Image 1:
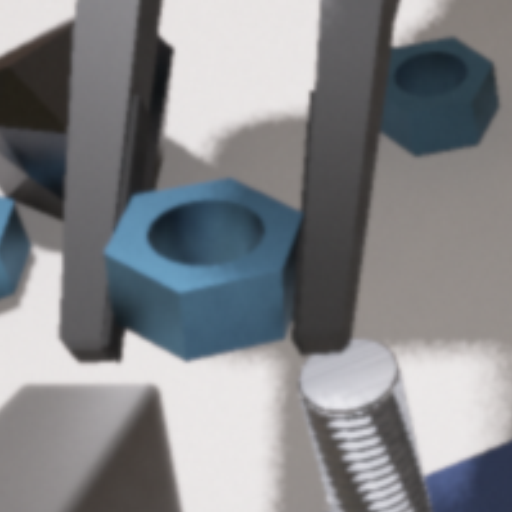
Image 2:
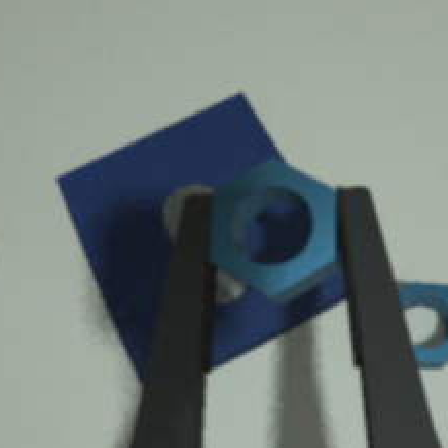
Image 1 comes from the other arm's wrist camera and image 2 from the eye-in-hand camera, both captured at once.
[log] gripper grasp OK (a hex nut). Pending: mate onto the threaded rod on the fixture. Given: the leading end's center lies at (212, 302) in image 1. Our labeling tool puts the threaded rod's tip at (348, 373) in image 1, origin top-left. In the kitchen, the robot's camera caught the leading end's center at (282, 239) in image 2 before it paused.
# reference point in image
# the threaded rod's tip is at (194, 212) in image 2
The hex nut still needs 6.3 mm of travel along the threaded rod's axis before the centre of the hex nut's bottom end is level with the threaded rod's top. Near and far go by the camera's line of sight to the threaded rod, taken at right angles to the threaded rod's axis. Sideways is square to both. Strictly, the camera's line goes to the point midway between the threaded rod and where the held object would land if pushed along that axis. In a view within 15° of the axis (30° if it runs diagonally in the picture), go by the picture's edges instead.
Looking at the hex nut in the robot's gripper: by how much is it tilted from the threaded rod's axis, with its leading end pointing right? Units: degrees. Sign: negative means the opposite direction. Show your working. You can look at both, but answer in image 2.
Leading end at (282, 239)
10 mm back along its center line: (274, 229)
If it were straight, that would be at (280, 223)
The difference has a component of 7.4 px left
At about 4.78 px/mm, that's 7.4 / 4.78 = 1.5 mm
Its tail end leans asin(1.5 / 10) = 9° that way, so its leading end points right
=> +9
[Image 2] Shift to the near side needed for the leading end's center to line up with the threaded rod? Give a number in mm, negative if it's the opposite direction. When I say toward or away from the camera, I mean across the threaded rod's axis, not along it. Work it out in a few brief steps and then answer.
Image 2: leading end at (282, 239), threaded rod at (194, 212)
Image 1: leading end at (212, 302), threaded rod at (348, 373)
Let g be the gap along the axis, d the offset away from image 2's camera, and s the offset to the right in image 2
s ≈ 18.2 mm
In image 2 it looks -12.9 mm out along the axis: 0.42 g + 0.9 d - 0.13 s = -12.9
In image 1 it looks 15.7 mm out along the axis: 0.69 g - 0.72 d + 0.05 s = 15.7
Solving: g = 6.2 mm, d = -14.6 mm
=> -14.6
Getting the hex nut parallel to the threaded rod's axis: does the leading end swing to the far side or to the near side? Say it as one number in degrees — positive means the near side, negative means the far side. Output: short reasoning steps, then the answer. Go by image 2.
If it were straight, the hex nut would be seen about 21° from end-on
It's seen about 16° from end-on
Its tail end leans 21 - 16 = 5° to the near side, so its leading end points to the far side
=> +5
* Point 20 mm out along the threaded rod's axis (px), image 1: (325, 281)
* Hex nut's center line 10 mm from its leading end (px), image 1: (207, 251)
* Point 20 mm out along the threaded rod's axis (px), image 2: (180, 176)
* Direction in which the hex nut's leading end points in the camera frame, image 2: [0.18, 0.47, 0.86]
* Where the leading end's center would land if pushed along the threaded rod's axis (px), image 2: (283, 249)
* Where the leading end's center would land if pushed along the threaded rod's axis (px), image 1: (220, 330)
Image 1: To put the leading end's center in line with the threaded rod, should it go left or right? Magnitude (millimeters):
Right, 16.6 mm
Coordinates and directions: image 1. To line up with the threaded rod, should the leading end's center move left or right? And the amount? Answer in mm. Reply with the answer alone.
Right, 16.6 mm
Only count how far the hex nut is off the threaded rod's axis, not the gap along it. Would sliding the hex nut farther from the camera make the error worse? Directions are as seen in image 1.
Yes
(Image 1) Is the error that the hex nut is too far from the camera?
Yes
